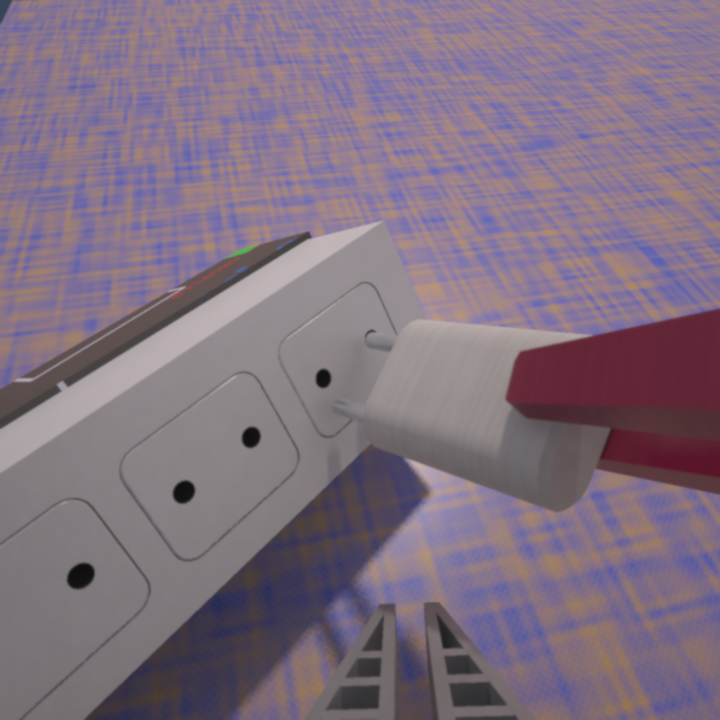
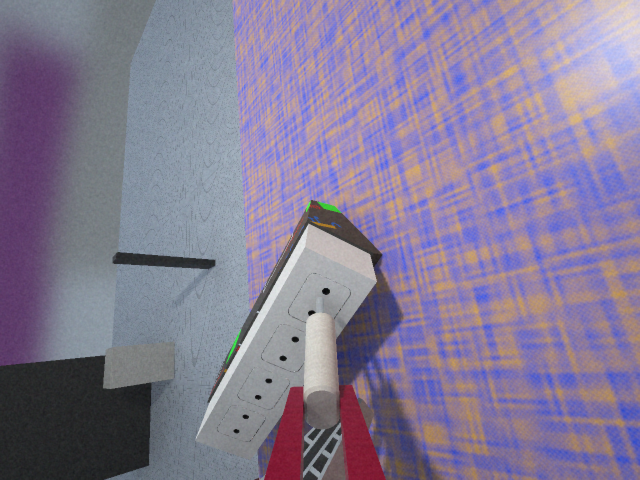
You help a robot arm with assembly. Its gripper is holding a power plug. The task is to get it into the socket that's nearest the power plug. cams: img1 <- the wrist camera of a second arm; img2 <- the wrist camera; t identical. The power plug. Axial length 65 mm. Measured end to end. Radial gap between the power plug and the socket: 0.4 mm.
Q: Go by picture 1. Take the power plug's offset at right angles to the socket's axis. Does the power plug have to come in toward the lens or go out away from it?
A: out
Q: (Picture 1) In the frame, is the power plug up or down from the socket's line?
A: It's down from the line in the frame.
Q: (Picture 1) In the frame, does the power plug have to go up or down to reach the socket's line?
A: It has to go up in the frame.
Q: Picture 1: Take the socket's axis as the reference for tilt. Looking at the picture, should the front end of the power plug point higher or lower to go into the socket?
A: lower
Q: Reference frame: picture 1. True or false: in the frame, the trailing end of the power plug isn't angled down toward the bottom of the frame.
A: False
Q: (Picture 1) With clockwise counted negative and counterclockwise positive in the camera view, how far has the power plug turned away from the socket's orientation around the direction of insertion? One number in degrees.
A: +29°
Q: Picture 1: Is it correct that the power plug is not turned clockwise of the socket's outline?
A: Yes
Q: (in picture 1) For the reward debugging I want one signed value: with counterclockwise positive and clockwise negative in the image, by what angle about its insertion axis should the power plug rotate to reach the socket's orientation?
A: -29°
